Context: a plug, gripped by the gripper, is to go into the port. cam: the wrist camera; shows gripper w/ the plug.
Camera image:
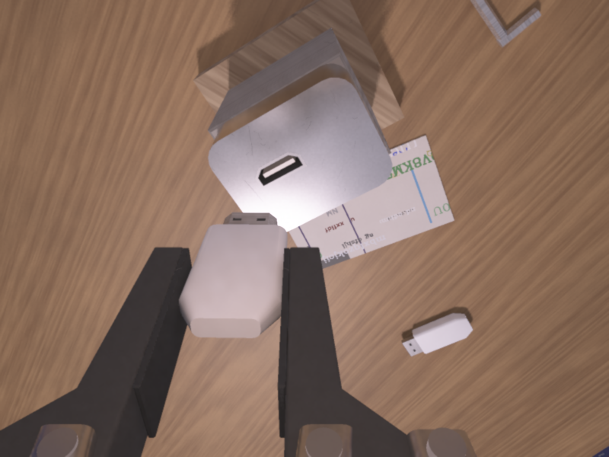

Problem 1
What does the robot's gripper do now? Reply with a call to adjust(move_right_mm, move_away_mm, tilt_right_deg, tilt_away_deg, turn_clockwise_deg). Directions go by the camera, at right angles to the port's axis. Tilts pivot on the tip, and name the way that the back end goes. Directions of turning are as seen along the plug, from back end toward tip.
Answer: adjust(5.7, -3.1, 1, 3, -30)
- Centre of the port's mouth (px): [278, 169]
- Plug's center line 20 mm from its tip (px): [241, 259]
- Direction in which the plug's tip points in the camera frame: [0.02, -0.47, 0.88]
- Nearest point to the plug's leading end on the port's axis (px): [274, 212]
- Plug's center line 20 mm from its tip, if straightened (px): [243, 264]
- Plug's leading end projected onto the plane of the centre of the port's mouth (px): [259, 175]
